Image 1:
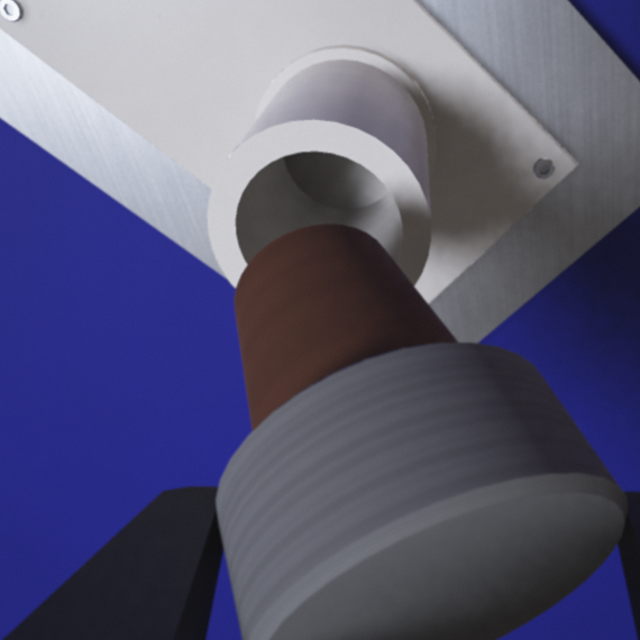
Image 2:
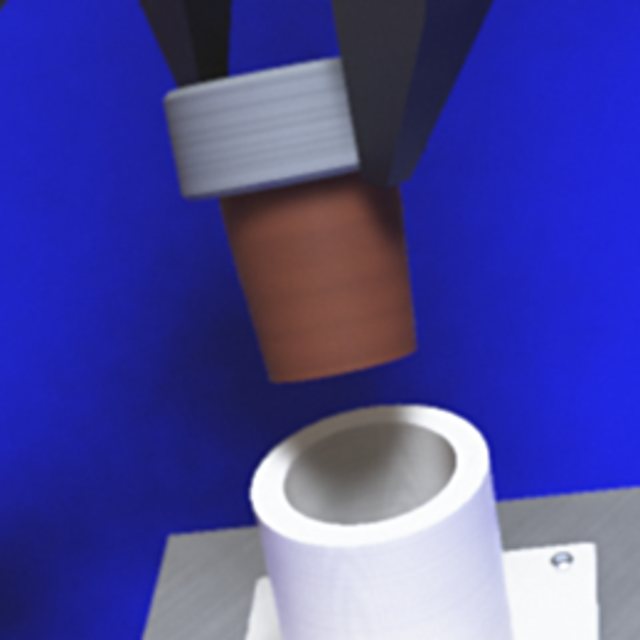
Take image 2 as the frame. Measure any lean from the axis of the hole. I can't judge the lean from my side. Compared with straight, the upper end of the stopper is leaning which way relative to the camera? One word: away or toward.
away
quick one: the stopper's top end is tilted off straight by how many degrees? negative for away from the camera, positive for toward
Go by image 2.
-25°
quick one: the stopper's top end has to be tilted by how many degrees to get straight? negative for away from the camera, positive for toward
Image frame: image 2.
+25°
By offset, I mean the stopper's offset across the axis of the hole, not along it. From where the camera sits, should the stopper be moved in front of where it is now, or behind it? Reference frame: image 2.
in front
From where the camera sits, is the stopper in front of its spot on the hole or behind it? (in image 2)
behind
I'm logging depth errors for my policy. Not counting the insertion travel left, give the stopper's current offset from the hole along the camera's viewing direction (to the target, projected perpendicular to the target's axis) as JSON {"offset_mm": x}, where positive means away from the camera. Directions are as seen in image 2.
{"offset_mm": 2}
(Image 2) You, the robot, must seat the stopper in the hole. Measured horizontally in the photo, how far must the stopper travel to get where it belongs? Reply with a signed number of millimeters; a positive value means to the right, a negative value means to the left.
+1 mm
